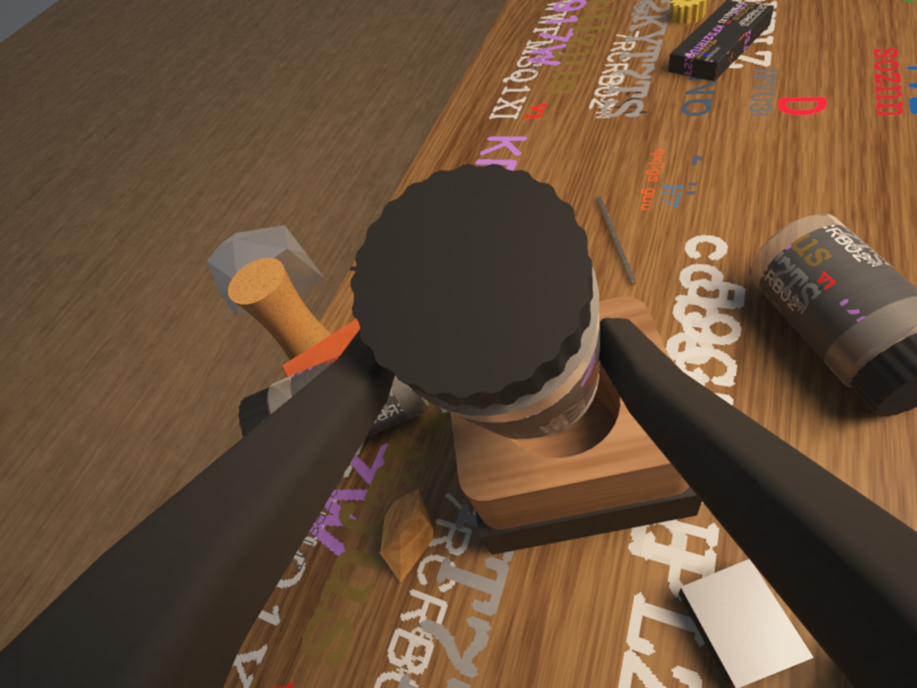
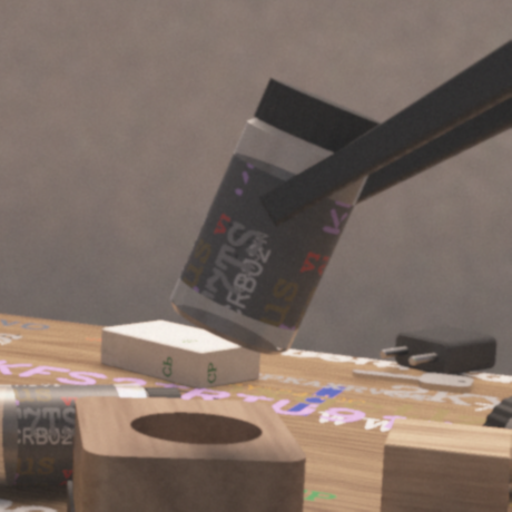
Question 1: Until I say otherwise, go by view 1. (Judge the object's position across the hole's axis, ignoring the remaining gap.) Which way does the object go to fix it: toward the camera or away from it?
Away from the camera, 7.0 mm.
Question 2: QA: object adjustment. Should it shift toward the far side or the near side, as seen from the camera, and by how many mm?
Far side, 7.0 mm
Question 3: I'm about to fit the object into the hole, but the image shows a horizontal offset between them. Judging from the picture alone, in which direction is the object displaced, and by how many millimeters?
Left, 6.3 mm.
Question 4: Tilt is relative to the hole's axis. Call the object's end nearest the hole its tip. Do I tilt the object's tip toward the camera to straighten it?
Yes.
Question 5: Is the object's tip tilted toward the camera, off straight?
No.
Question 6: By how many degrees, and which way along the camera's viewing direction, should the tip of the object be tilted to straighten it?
20° toward the camera
